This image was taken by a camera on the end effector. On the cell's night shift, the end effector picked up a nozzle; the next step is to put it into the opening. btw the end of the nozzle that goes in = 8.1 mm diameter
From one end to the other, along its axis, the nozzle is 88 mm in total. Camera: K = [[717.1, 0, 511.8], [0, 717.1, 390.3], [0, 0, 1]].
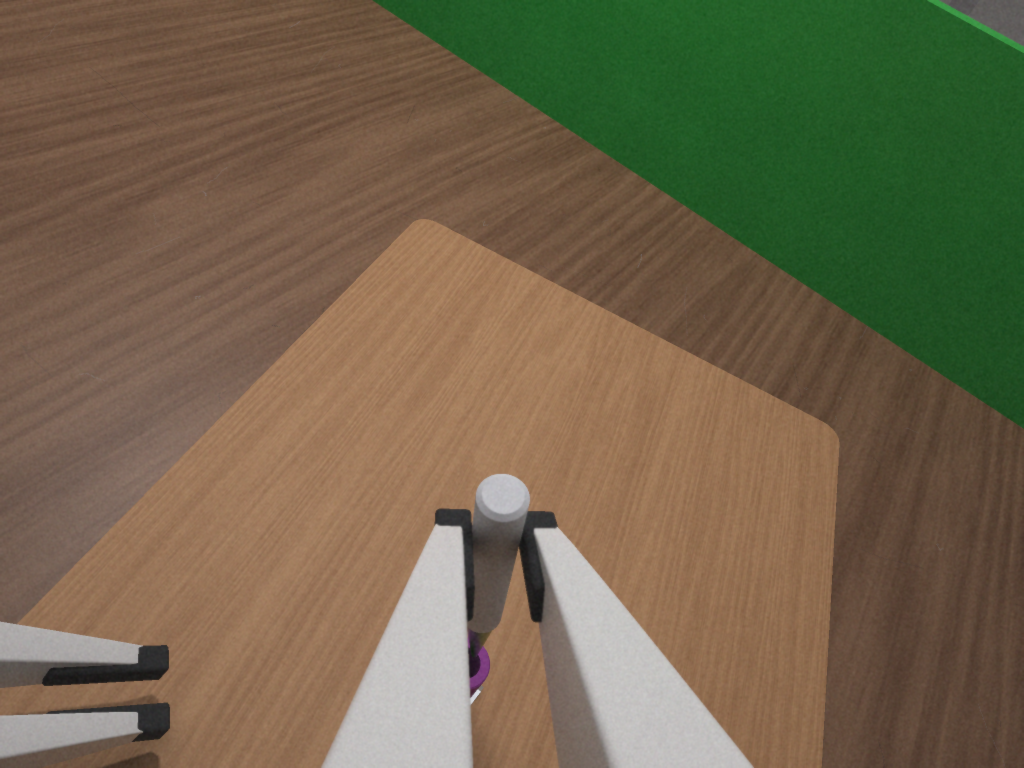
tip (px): (474, 654)
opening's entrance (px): (465, 662)
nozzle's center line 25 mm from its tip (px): (480, 622)
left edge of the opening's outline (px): (450, 661)
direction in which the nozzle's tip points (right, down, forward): [-0.10, 0.60, 0.79]
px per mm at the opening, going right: 3.6
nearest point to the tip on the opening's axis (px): (471, 654)
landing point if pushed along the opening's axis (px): (468, 662)
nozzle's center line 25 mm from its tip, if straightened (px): (496, 622)
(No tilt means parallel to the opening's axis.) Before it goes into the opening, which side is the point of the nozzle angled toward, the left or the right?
It's angled toward the right.
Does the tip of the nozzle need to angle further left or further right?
Further left
